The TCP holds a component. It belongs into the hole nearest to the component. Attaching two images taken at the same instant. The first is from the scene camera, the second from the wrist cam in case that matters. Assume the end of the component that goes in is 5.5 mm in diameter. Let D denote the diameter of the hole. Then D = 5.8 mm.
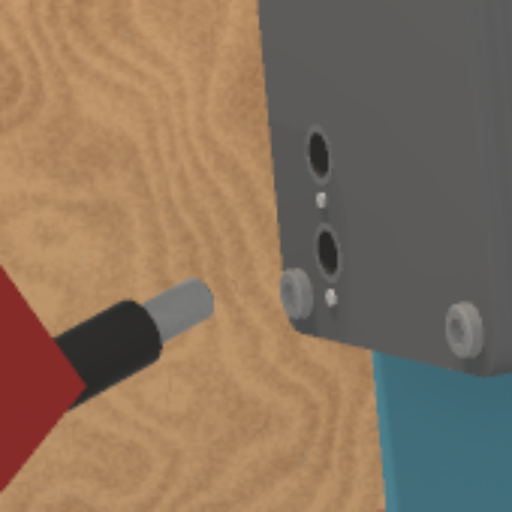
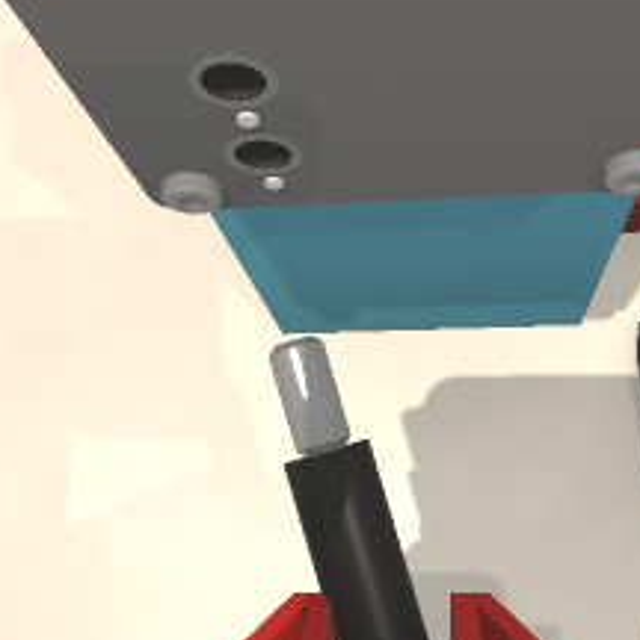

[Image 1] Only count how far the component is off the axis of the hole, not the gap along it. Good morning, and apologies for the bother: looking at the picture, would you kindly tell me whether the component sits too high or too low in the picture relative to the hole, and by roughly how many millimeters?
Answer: Too low, by 2.7 mm
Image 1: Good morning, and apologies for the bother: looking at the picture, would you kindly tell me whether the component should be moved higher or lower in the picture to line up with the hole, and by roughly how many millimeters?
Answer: Higher, by 2.7 mm
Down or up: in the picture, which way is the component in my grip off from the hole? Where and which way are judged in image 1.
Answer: down
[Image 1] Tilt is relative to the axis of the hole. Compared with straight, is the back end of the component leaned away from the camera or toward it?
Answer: Toward the camera
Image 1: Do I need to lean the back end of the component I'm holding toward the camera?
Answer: No.
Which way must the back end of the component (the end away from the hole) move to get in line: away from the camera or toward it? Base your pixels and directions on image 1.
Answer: Away from the camera
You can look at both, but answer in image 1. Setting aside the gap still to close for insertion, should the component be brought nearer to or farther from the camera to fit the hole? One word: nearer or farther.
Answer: farther
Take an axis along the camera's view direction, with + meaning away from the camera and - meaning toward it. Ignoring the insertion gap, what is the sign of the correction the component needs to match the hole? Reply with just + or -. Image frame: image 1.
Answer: +
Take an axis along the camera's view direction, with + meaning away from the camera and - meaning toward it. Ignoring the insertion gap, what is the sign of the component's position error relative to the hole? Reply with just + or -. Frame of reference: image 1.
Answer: -
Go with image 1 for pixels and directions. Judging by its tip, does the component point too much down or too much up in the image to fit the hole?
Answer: up
